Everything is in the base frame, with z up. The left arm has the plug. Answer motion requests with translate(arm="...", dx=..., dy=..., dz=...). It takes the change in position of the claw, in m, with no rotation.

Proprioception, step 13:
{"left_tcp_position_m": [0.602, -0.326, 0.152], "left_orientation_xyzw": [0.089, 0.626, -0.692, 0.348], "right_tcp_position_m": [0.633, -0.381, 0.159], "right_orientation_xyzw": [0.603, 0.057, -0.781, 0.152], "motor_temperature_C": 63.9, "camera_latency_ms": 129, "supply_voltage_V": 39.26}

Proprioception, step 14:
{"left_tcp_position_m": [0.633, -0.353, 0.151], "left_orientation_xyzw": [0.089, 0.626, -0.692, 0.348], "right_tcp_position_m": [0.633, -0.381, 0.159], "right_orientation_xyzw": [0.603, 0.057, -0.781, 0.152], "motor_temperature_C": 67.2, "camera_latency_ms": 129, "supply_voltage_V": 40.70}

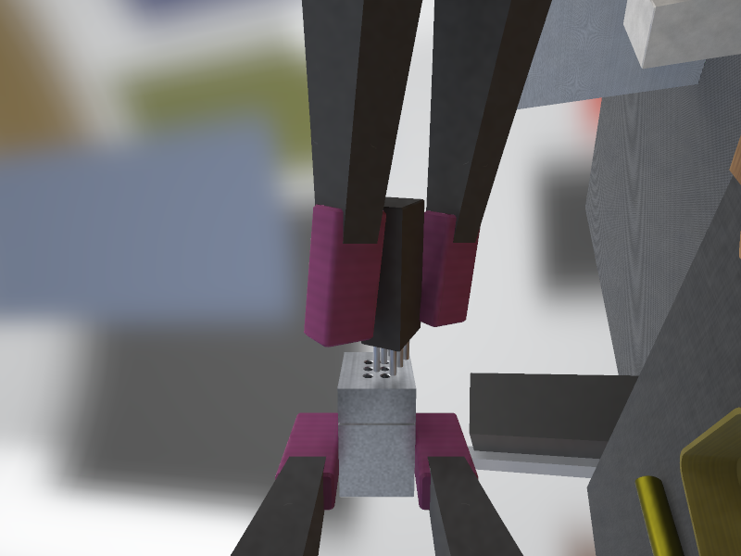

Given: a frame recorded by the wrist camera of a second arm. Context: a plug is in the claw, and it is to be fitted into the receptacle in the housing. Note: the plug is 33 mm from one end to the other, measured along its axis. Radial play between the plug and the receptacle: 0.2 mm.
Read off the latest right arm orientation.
[0.603, 0.057, -0.781, 0.152]
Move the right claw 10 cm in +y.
translate(arm="right", dx=0.000, dy=0.100, dz=0.000)
